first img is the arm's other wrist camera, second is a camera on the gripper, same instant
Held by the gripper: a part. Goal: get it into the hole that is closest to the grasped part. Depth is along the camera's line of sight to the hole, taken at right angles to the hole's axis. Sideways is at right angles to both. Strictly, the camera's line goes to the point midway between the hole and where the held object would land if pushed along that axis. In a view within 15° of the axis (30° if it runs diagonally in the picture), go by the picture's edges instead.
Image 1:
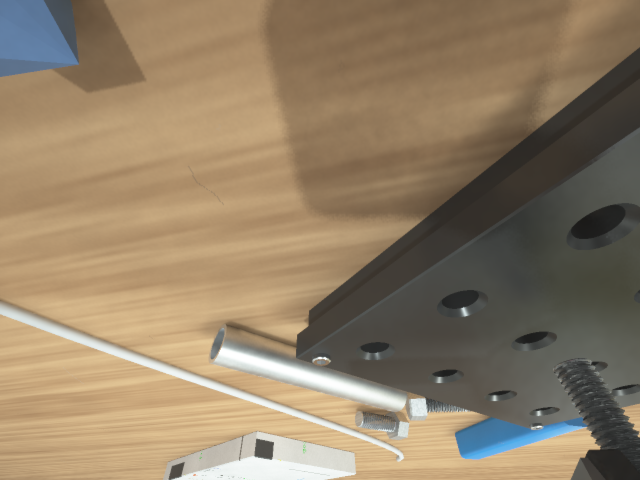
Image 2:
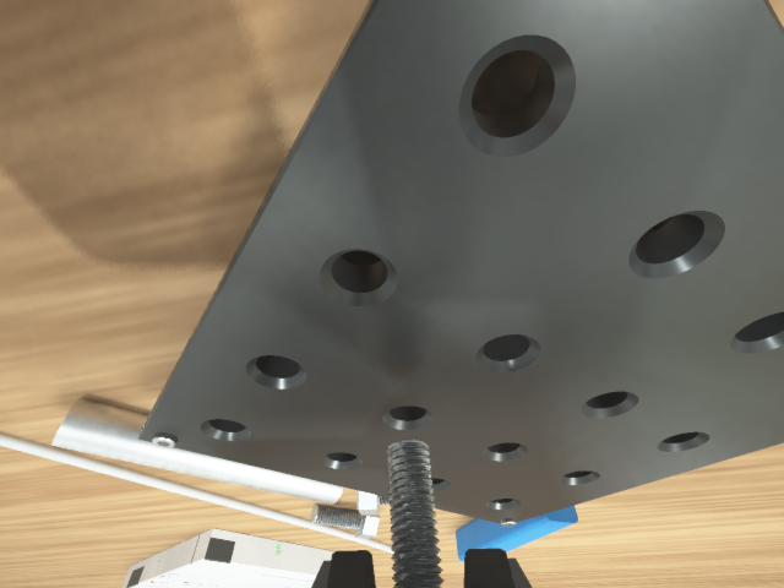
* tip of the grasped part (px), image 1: (571, 364)
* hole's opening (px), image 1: (533, 341)
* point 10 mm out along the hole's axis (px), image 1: (553, 378)
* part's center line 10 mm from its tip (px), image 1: (600, 412)
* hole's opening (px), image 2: (408, 418)
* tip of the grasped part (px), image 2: (407, 447)
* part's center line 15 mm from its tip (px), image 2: (414, 538)
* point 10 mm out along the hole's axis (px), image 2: (409, 464)
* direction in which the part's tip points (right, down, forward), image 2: [-0.04, -0.71, 0.71]
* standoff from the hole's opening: 10.2 mm
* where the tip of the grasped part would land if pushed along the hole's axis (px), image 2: (406, 398)
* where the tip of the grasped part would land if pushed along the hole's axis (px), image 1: (547, 325)
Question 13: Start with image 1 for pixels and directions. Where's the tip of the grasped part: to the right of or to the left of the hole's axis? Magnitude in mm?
right, 4.9 mm
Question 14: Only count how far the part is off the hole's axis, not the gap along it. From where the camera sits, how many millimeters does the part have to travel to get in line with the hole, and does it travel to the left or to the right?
4.9 mm, to the left
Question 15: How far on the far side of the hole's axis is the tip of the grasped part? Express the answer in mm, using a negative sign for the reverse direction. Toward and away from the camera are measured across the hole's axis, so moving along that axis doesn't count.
-7.3
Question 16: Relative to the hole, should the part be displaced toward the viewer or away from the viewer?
Away from the viewer
